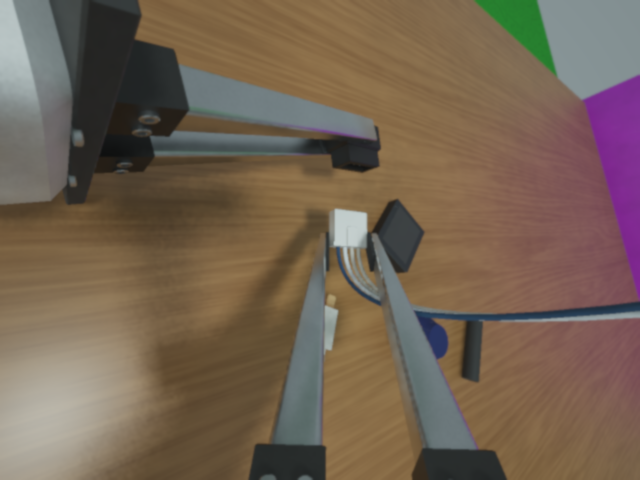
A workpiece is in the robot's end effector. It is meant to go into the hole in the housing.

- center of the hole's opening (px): [356, 167]
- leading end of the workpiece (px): [348, 212]
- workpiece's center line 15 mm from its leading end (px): [348, 238]
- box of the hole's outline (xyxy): [339, 163, 373, 171]
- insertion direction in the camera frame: [-0.13, -0.99, 0.04]
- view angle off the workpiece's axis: 75°
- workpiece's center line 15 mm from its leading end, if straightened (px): [351, 238]
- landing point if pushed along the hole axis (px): [342, 171]
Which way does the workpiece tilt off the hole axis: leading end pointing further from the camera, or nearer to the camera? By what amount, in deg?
further, 8°
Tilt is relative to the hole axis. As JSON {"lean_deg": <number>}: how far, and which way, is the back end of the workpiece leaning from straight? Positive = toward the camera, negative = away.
{"lean_deg": 8}
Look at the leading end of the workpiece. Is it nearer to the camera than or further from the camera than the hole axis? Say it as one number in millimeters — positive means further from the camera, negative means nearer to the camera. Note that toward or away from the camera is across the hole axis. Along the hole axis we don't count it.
2.3
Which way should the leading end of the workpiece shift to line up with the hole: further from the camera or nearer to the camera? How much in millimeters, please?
nearer, 2.3 mm
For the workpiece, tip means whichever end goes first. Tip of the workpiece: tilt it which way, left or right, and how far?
7° to the left
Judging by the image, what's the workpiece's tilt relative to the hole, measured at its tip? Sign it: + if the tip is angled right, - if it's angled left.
7°
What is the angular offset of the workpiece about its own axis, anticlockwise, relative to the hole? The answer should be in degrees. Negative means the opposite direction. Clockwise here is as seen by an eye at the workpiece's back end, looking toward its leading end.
19
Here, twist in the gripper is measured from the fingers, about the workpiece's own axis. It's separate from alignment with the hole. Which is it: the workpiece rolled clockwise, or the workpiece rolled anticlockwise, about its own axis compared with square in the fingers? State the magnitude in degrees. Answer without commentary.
clockwise, 25°
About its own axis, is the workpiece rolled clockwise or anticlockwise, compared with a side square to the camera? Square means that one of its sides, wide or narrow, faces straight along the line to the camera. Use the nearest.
clockwise
